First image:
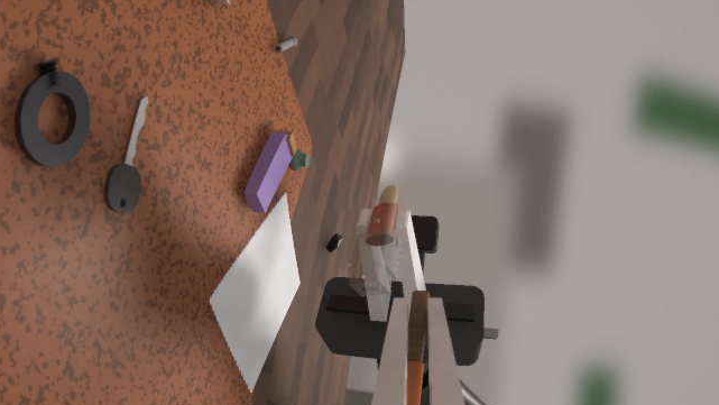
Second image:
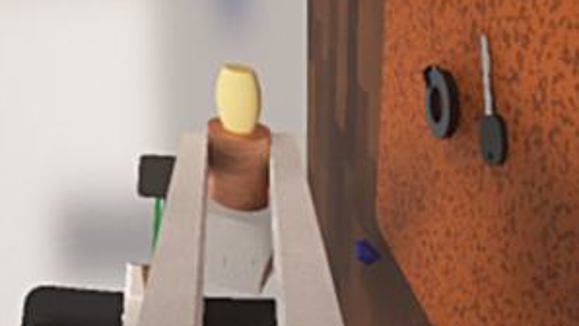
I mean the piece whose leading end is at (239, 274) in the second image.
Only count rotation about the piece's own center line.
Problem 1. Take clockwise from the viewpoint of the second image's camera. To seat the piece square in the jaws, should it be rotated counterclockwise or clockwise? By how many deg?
20° counterclockwise

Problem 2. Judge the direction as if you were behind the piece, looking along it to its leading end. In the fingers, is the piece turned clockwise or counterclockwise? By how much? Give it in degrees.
20° clockwise
